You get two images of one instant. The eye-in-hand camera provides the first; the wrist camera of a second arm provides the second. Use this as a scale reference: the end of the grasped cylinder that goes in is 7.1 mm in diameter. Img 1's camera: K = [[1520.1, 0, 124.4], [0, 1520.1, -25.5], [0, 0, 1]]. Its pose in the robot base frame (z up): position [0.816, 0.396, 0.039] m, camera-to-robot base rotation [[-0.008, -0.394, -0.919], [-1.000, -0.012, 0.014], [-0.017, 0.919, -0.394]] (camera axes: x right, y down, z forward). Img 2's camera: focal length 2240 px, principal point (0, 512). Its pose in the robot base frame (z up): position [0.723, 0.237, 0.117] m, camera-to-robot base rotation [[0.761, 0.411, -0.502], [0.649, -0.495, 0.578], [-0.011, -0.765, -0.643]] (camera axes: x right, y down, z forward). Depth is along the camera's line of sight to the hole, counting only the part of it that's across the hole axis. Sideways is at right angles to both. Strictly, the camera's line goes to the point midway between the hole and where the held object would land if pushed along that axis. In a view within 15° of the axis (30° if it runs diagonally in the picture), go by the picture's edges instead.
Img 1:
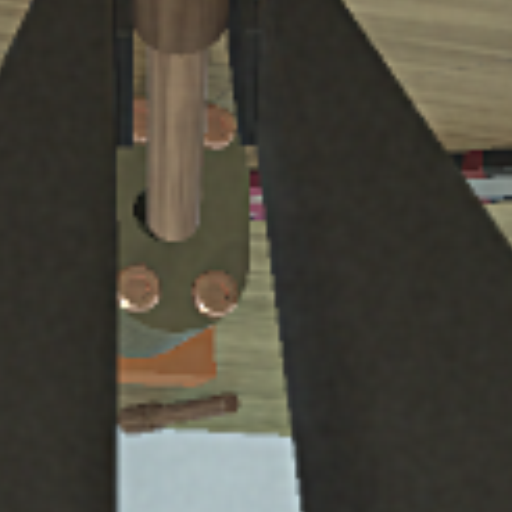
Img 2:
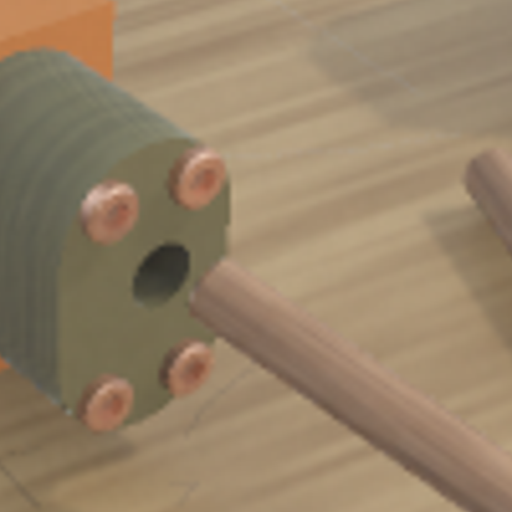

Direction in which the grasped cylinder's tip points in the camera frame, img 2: [-0.75, -0.58, 0.33]
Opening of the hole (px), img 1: (160, 211)
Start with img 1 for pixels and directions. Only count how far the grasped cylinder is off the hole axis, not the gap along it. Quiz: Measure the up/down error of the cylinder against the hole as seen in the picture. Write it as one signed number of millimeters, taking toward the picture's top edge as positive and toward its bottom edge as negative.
-2.8 mm
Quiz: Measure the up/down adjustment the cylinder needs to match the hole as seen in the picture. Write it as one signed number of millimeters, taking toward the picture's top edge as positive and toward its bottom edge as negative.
+2.8 mm
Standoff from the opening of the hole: 7.1 mm
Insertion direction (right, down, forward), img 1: [-0.24, 0.38, 0.89]
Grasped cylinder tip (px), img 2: (206, 284)
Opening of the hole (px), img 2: (161, 275)
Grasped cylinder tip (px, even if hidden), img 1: (173, 219)
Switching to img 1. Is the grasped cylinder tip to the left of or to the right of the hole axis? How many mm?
0.1 mm left
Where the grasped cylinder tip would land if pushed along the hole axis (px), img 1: (159, 231)
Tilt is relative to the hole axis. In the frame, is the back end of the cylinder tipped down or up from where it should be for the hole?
up
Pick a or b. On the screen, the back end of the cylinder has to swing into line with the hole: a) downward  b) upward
a
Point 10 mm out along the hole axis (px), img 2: (222, 321)
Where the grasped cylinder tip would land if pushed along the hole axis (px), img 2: (162, 252)
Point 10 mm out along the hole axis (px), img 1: (179, 193)
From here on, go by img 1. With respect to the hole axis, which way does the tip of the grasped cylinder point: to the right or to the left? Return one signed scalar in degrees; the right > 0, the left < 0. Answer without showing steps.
14
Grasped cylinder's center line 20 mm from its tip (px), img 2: (365, 396)
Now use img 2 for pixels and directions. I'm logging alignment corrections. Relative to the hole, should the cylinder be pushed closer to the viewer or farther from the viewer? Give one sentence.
It should be pushed farther from the viewer.
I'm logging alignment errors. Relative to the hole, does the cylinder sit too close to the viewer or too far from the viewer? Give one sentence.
It sits too close to the viewer.
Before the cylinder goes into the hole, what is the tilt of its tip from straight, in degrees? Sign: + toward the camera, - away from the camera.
+20°
